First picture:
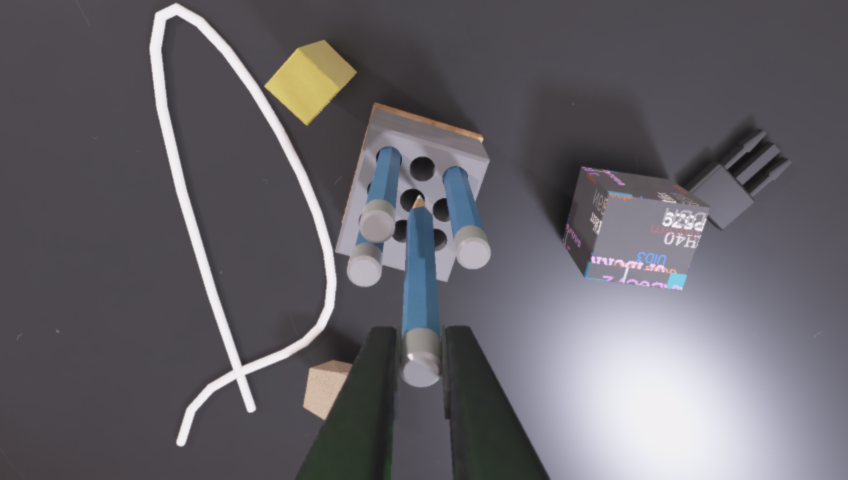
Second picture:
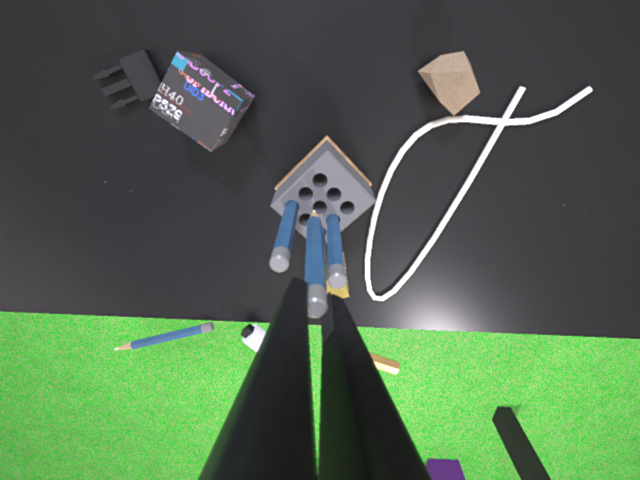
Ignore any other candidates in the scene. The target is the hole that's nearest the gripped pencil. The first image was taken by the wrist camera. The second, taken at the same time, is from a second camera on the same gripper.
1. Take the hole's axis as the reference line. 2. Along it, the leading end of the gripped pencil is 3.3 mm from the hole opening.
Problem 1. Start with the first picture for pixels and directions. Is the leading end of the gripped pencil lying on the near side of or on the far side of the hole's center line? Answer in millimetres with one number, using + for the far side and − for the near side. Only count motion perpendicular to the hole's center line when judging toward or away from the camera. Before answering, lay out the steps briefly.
The first picture: leading end at [419, 196], hole at [412, 200]
The second picture: leading end at [314, 210], hole at [319, 207]
Let g be the gap along the axis, d the offset away from the first picture's camera, and s the offset to the right in the first picture
s ≈ 3.1 mm
In the first picture it looks -1.9 mm out along the axis: 0.3 g + 0.95 d - 0.02 s = -1.9
In the second picture it looks 2.3 mm out along the axis: 0.36 g - 0.82 d - 0.43 s = 2.3
Solving: g = 3.3 mm, d = -3.0 mm
Final answer: -3.0

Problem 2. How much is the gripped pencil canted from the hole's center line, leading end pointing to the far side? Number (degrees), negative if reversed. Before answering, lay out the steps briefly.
Leading end at [419, 196]
50 mm back along its center line: [420, 244]
If it were straight, that would be at [420, 238]
The difference has a component of 6.2 px to the far side
At about 2.61 px/mm, that's 6.2 / 2.61 = 2.4 mm
Its rear end leans asin(2.4 / 50) = 3° that way, so its leading end points to the near side
Final answer: -3
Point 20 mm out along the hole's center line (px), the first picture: [412, 215]
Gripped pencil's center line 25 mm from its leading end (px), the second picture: [314, 222]
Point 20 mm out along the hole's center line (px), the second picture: [319, 217]
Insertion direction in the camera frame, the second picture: [0.01, -0.45, 0.89]
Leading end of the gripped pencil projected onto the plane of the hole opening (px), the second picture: [314, 208]
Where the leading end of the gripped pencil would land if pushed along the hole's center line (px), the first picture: [419, 194]
